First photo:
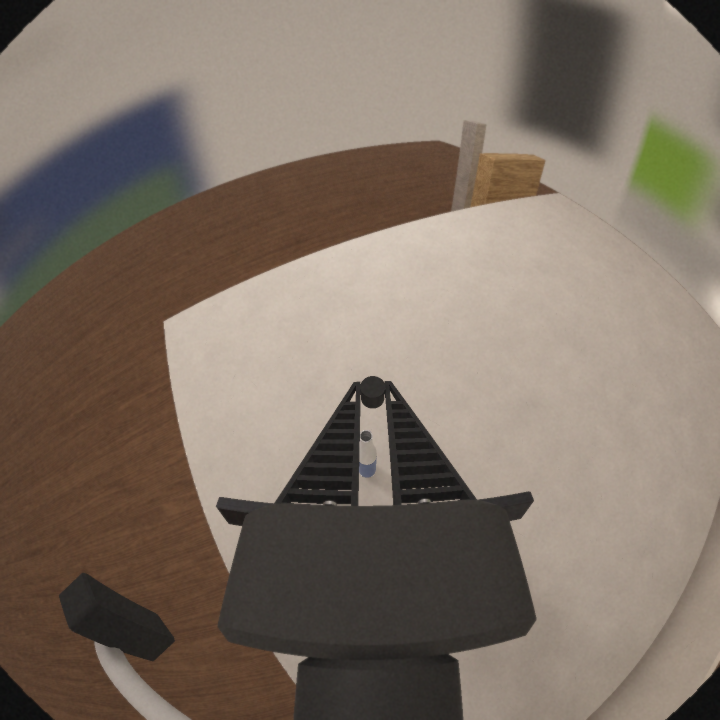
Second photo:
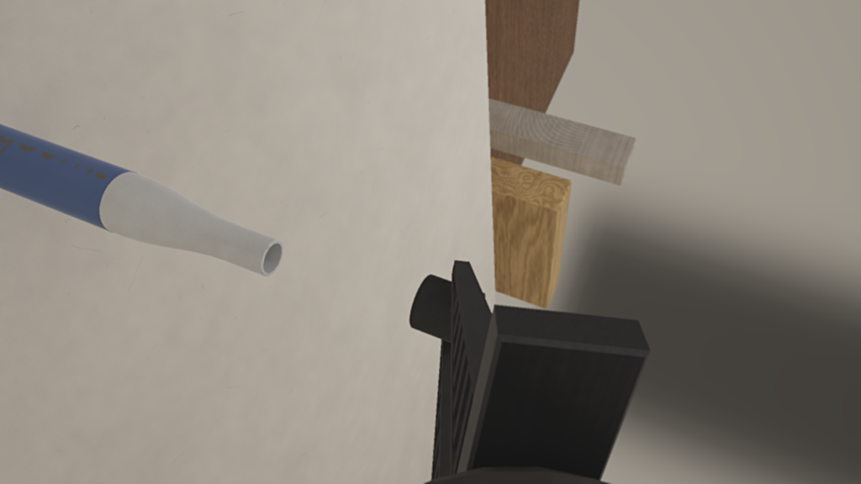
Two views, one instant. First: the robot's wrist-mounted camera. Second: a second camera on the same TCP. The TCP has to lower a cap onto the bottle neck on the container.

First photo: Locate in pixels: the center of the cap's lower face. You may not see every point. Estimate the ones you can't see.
(372, 398)
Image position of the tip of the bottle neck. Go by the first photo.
(365, 436)
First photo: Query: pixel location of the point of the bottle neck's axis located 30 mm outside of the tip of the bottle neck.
(365, 420)
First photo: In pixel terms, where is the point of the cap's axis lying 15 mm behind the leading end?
(372, 386)
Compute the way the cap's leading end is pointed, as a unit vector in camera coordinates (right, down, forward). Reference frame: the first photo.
[0.03, 0.58, 0.81]
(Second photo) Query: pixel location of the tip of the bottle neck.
(272, 258)
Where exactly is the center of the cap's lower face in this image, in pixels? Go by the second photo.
(421, 300)
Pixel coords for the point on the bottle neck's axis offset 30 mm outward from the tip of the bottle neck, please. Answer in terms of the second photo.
(372, 295)
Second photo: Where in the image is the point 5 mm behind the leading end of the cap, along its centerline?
(438, 307)
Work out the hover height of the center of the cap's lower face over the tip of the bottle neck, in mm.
39.3 mm
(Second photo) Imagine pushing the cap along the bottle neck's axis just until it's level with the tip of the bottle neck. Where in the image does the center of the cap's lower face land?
(296, 254)
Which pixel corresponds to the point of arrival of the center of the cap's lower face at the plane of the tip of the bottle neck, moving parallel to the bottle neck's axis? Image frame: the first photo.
(372, 422)
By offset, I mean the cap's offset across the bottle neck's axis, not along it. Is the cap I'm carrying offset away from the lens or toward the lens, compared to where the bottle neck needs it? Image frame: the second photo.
It's offset away from the lens.
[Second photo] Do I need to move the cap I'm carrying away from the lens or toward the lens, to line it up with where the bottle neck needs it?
I need to move it toward the lens.
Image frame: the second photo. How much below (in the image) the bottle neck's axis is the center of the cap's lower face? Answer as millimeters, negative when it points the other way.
-3.2
